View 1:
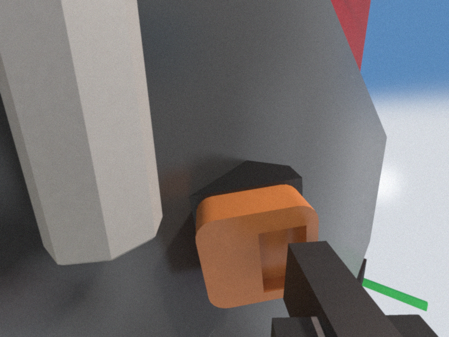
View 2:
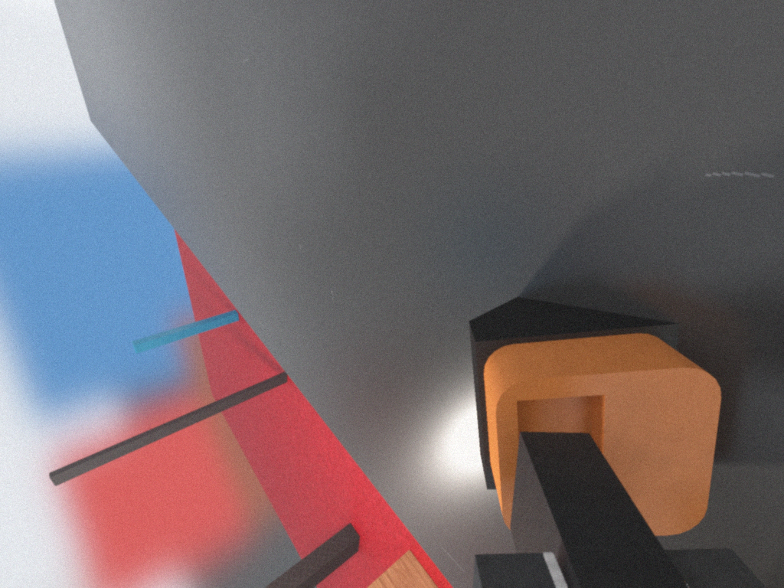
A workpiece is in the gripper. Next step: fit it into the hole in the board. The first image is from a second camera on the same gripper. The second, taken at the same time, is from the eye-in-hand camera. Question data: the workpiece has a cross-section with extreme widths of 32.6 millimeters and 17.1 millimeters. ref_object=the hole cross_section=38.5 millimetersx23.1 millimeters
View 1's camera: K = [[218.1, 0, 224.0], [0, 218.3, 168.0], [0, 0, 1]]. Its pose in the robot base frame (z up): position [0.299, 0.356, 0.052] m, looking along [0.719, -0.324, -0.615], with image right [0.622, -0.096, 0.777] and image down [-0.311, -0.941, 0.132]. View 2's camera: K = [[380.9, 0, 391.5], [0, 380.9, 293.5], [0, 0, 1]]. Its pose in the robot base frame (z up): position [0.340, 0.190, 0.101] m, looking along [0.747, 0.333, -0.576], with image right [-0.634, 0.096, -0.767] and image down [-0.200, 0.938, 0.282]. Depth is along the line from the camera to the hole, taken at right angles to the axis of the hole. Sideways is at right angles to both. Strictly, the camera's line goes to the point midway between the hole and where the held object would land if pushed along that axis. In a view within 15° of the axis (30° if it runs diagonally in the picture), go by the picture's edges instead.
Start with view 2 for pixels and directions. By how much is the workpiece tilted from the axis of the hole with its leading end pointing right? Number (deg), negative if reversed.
-1
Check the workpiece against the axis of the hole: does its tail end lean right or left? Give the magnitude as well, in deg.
right, 1°
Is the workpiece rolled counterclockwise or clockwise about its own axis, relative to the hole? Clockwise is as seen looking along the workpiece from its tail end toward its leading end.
clockwise
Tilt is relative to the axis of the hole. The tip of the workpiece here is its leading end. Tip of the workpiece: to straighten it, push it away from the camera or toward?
Away
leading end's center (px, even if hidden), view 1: (302, 269)
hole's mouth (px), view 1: (283, 261)
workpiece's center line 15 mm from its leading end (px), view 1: (318, 298)
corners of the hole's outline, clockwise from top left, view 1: (258, 233), (306, 225), (306, 284), (263, 292)
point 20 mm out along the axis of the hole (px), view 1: (300, 297)
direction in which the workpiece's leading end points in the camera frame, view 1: [-0.08, -0.33, 0.94]
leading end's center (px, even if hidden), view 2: (546, 479)
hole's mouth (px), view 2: (560, 456)
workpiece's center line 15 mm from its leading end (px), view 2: (567, 530)
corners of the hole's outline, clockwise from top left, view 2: (516, 400), (605, 394), (602, 508), (522, 510)
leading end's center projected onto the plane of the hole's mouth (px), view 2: (538, 459)
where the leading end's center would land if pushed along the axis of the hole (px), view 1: (296, 257)
